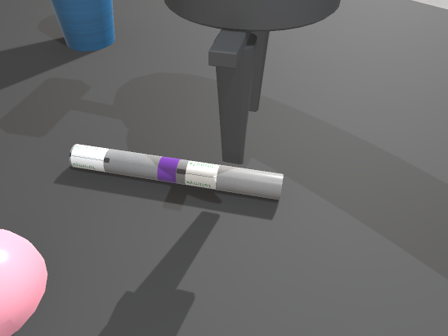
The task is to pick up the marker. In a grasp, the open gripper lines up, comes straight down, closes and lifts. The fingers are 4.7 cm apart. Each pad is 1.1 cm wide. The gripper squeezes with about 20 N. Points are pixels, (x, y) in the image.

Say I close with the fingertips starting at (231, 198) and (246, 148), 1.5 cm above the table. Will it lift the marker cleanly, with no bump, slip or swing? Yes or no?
No
